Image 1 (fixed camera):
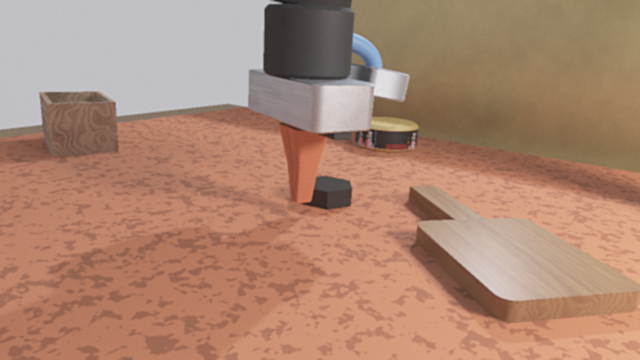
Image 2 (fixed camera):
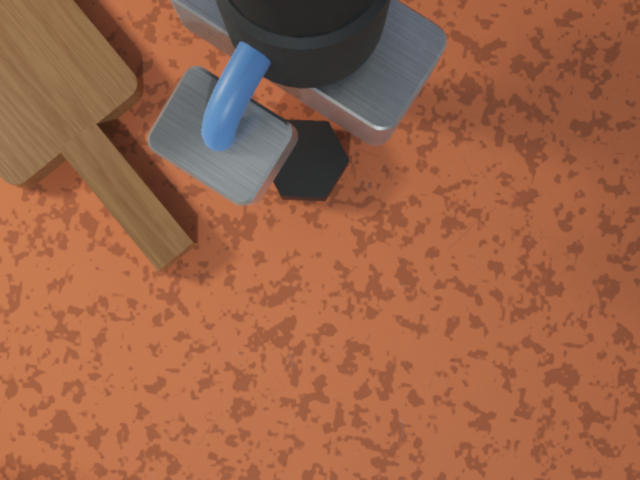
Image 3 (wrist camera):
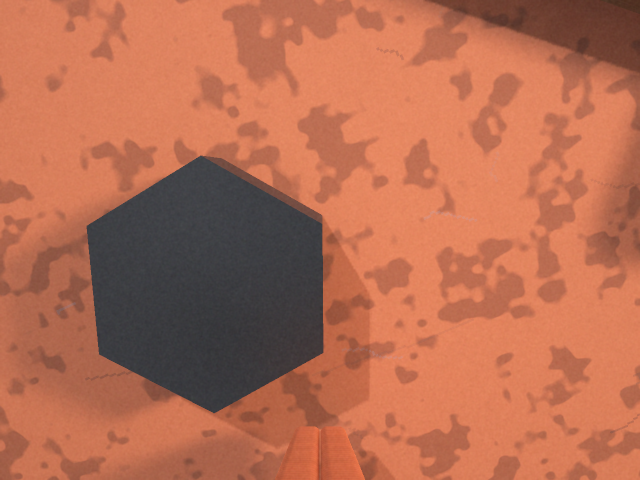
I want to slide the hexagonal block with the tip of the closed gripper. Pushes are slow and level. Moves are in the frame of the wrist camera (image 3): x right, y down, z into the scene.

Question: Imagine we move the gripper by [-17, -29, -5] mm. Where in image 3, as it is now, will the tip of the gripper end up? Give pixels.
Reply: [240, 327]

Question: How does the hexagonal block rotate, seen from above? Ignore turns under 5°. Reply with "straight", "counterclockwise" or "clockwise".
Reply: straight
